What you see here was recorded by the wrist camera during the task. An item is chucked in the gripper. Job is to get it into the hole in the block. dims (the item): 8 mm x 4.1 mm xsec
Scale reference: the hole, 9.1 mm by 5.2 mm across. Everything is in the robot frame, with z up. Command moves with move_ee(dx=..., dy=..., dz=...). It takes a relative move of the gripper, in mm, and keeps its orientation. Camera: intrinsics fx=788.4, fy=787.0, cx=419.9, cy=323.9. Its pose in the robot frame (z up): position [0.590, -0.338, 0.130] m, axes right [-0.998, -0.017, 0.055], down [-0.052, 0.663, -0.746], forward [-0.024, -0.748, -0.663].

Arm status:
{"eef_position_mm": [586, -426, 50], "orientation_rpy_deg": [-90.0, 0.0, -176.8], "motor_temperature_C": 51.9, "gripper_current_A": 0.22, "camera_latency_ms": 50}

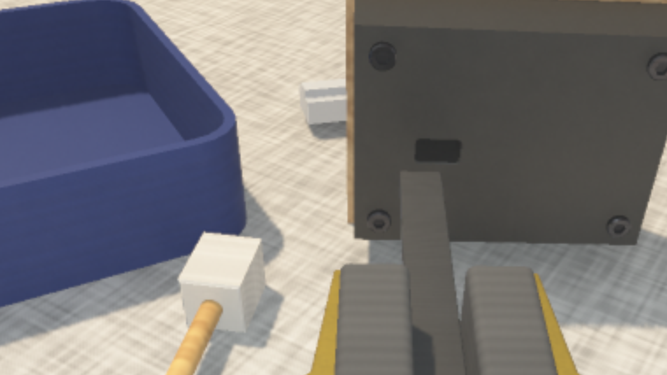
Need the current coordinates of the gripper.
[586, -426, 50]

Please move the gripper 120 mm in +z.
move_ee(dx=0, dy=0, dz=120)

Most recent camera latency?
50 ms
